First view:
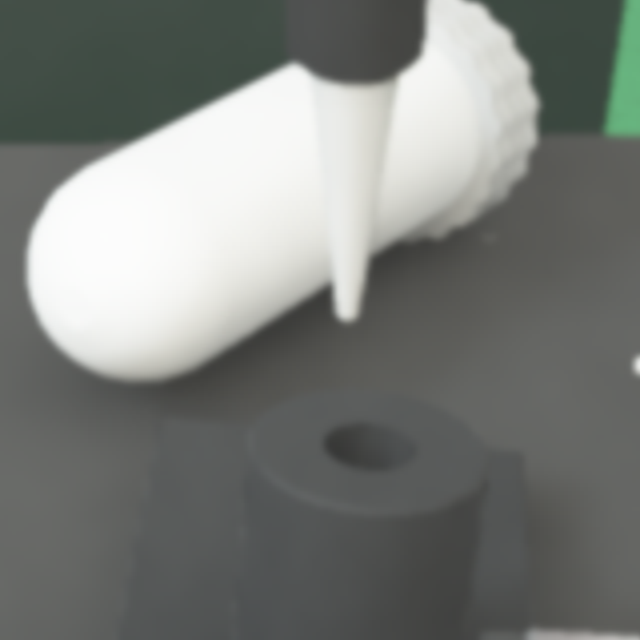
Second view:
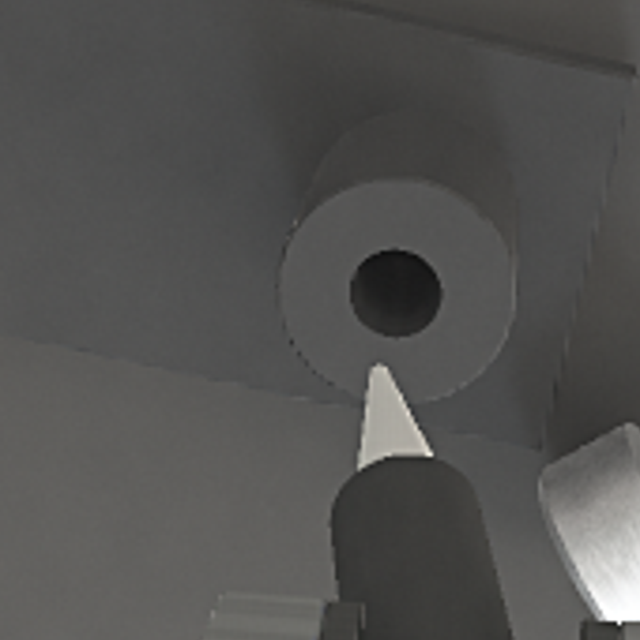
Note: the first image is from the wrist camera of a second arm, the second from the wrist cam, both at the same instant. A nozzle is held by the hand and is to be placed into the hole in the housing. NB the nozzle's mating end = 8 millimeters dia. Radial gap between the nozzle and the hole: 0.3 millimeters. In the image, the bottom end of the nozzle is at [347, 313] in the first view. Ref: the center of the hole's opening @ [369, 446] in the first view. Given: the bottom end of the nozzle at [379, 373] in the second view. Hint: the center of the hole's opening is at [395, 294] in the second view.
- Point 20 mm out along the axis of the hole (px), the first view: [391, 248]
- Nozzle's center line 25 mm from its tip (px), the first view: [355, 66]
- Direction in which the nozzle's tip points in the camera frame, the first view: [0.03, 0.77, 0.64]
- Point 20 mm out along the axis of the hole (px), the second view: [379, 364]
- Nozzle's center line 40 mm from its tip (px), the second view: [422, 610]
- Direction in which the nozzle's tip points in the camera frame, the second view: [-0.12, -0.46, 0.88]
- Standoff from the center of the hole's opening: 13.4 mm
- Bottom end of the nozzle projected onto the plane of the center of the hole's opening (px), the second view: [389, 326]
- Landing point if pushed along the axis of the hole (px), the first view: [334, 443]

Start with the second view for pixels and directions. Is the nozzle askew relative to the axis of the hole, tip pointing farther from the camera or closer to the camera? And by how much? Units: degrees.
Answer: Closer, 3.4 degrees

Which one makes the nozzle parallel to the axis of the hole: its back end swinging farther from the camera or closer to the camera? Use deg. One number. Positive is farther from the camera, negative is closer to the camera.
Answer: -3.4

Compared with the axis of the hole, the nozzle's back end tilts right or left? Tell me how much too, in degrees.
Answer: Right, 9.5 degrees

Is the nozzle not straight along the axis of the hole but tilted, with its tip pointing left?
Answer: Yes

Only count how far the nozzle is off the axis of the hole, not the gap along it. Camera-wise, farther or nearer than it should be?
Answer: Farther
